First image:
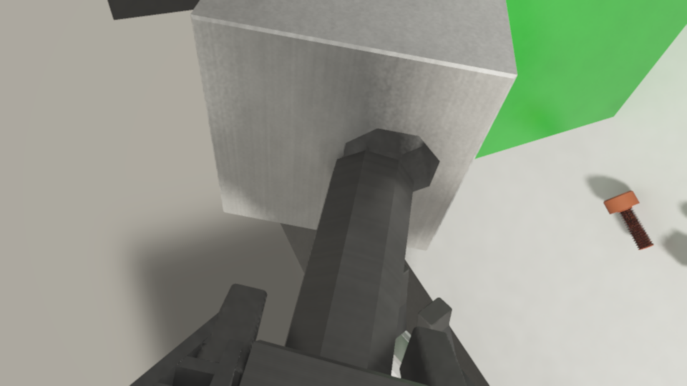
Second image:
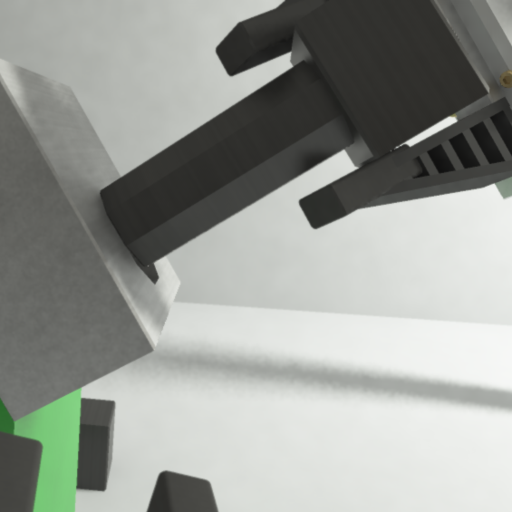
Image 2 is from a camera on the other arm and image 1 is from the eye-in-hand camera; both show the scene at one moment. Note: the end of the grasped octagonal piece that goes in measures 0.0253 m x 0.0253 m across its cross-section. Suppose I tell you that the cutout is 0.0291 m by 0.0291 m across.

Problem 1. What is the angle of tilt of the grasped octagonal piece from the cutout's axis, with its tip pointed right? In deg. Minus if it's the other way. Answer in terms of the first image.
2
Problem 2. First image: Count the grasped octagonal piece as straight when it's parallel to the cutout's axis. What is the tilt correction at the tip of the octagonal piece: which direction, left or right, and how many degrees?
Left, 2°
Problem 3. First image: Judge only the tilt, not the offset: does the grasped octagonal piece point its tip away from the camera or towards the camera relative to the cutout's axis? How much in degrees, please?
0 degrees
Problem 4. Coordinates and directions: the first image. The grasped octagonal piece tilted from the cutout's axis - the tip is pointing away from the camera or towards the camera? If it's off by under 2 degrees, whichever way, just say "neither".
neither
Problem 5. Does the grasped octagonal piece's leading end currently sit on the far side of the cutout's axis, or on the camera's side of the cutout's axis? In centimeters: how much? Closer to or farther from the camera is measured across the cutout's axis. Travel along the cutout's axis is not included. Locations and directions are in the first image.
far side, 0.7 cm
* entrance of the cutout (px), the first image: (388, 165)
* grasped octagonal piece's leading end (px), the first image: (371, 179)
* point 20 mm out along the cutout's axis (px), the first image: (382, 217)
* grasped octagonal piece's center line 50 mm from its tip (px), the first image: (342, 326)
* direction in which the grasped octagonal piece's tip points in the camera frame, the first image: [0.19, -0.75, 0.63]
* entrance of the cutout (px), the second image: (133, 239)
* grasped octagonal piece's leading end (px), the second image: (124, 229)
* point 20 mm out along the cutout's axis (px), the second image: (191, 206)
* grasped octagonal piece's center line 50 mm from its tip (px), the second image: (278, 134)
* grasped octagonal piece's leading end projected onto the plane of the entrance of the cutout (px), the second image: (123, 230)
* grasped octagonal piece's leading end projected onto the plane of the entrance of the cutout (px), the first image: (371, 177)
